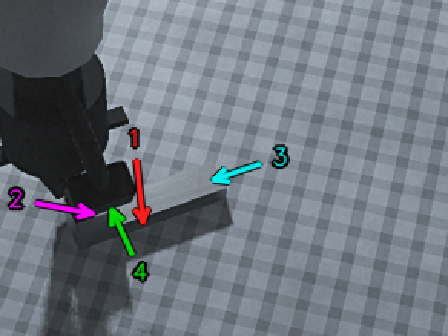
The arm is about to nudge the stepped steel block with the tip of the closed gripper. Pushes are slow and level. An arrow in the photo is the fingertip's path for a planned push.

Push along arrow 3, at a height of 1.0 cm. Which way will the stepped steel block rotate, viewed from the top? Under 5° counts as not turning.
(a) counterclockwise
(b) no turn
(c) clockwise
b
